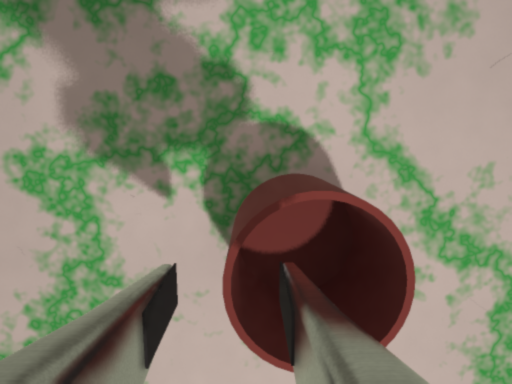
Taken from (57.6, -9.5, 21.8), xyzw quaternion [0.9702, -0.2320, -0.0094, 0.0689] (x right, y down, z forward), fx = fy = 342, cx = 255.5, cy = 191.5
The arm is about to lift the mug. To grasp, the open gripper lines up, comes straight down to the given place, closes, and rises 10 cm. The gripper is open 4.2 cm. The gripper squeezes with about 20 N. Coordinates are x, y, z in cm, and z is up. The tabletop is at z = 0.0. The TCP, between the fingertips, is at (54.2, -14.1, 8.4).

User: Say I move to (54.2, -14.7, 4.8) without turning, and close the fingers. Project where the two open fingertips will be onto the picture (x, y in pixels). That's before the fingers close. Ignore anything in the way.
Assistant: (197, 266) and (278, 265)

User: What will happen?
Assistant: It's held firmly, and lifts cleanly.

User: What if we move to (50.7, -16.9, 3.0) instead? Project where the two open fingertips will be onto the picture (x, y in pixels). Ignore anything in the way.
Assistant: (166, 313) and (238, 312)

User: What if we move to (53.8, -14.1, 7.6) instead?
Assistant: (172, 280) and (269, 278)

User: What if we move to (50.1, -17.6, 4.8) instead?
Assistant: (155, 345) and (234, 344)
